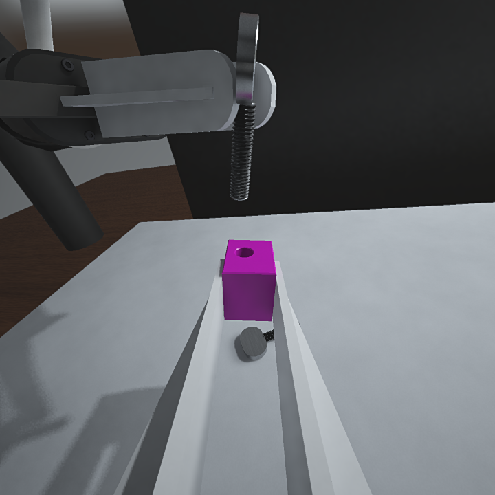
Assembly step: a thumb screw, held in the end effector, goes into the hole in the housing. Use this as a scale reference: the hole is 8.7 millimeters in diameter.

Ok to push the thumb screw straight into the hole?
No. Tilt the thumb screw's back end 4° left and 6° away from the camera, pivoting on its tip. Move the thumb screw 2 mm right. Then slide it straight in.
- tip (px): (238, 196)
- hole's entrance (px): (244, 252)
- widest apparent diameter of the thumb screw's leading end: 18 px
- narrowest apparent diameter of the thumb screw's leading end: 8 px
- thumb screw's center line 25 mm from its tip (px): (243, 131)
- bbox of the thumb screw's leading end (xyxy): [229, 192, 247, 200]
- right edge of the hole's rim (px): (253, 252)
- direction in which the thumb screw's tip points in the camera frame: [-0.08, 0.79, 0.61]
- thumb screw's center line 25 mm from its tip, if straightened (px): (238, 130)
